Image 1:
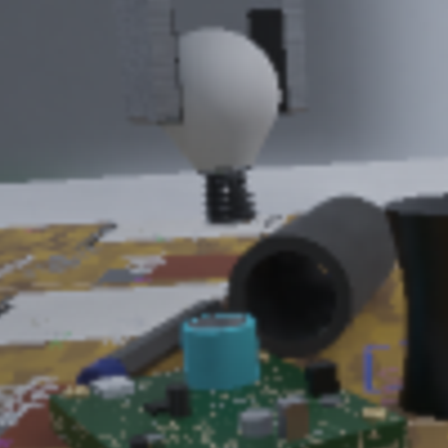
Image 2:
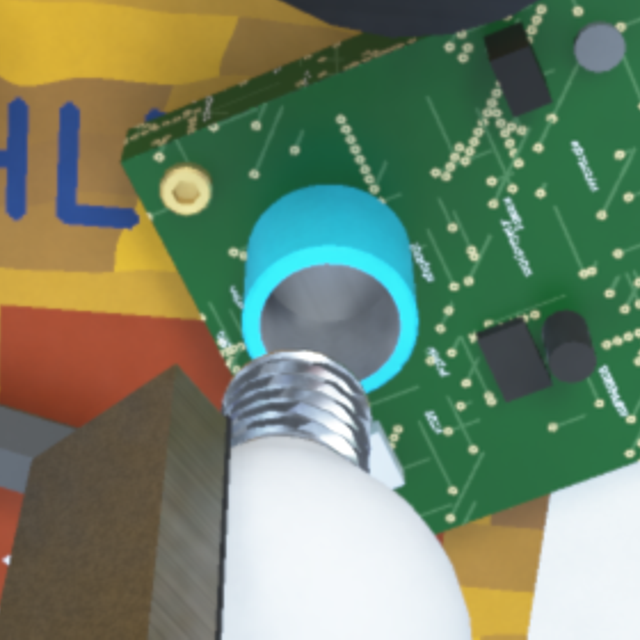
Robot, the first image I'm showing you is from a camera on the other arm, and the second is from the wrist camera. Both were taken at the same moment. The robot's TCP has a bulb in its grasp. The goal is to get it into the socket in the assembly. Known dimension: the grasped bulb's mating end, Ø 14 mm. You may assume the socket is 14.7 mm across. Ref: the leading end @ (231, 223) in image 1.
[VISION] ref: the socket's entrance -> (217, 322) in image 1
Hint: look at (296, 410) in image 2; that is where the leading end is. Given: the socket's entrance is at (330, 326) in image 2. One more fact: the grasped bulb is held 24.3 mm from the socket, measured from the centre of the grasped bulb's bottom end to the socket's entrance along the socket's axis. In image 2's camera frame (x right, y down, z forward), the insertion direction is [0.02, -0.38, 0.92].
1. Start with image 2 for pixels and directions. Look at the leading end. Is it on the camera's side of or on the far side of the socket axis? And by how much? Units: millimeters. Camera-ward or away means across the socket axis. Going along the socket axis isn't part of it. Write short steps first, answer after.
Image 2: leading end at (296, 410), socket at (330, 326)
Image 1: leading end at (231, 223), socket at (217, 322)
Let g be the gap along the axis, d the offset away from image 2's camera, and s the offset to the right in image 2
s ≈ -3.2 mm
In image 2 it looks 7.5 mm out along the axis: 0.5 g + 0.87 d + 0.01 s = 7.5
In image 1 it looks 24.3 mm out along the axis: 0.97 g + 0.01 d - 0.23 s = 24.3
Solving: g = 24.3 mm, d = -5.3 mm
=> camera's side, 5.3 mm
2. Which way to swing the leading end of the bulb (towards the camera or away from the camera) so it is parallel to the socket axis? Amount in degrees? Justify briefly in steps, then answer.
If it were straight, the bulb would be seen about 32° from end-on
It's seen about 35° from end-on
Its rear end leans 35 - 32 = 3° away from the camera, so its leading end points towards the camera
=> away, 3°
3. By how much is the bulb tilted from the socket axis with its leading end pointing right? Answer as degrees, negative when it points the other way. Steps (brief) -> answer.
Leading end at (296, 410)
20 mm back along its center line: (279, 551)
If it were straight, that would be at (294, 544)
The difference has a component of 15.6 px left
At about 12.4 px/mm, that's 15.6 / 12.4 = 1.3 mm
Its rear end leans asin(1.3 / 20) = 4° that way, so its leading end points right
=> +4
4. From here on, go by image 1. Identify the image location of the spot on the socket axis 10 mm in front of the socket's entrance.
(214, 283)
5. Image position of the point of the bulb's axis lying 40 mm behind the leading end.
(211, 60)
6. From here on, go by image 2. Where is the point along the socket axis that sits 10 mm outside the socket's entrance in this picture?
(330, 376)
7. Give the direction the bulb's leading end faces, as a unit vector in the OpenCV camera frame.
[0.08, -0.42, 0.91]
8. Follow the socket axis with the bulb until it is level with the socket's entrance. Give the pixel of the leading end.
(298, 281)
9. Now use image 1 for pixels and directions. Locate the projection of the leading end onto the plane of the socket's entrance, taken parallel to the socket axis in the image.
(239, 317)
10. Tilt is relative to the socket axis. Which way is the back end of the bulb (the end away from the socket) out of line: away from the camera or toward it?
Away from the camera
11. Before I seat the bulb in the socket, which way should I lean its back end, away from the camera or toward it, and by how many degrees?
Toward the camera, by 4 degrees.
